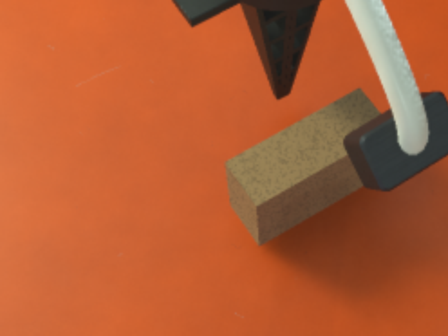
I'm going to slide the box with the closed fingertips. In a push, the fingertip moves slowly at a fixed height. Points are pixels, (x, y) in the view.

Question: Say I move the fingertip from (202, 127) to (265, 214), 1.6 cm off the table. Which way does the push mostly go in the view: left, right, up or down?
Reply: down

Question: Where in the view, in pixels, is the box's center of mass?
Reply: (308, 168)

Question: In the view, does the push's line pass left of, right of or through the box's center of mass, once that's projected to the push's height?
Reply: Left of it

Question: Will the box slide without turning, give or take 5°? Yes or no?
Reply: No
